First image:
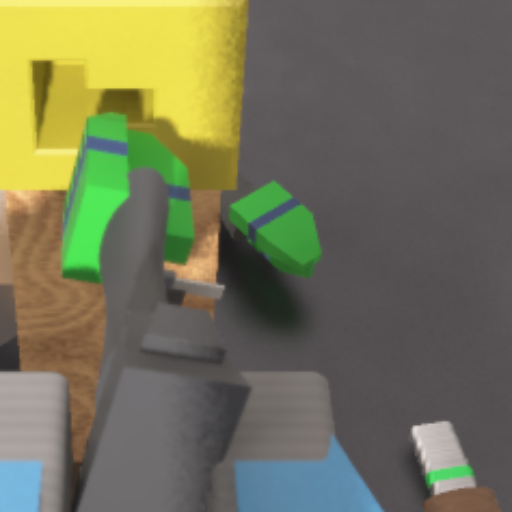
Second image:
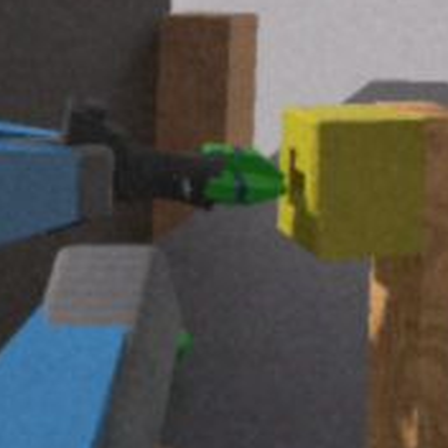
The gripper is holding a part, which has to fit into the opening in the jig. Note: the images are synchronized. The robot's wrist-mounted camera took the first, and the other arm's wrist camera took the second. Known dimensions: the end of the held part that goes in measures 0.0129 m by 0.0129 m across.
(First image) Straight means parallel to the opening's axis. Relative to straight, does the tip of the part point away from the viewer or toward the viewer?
away
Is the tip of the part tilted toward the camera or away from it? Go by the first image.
away
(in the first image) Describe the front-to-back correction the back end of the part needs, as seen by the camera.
Leaning away from the camera
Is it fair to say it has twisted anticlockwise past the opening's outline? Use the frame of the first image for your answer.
No
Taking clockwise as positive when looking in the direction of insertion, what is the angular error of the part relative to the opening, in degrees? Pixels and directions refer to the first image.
14°
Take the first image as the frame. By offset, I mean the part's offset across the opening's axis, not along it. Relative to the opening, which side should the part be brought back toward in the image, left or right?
Left
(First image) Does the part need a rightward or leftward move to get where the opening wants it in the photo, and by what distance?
Leftward, 4.3 mm
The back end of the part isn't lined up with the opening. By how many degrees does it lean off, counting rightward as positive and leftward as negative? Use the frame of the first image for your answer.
+2°
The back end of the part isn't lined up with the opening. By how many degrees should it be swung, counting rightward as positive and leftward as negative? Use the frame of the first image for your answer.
-2°
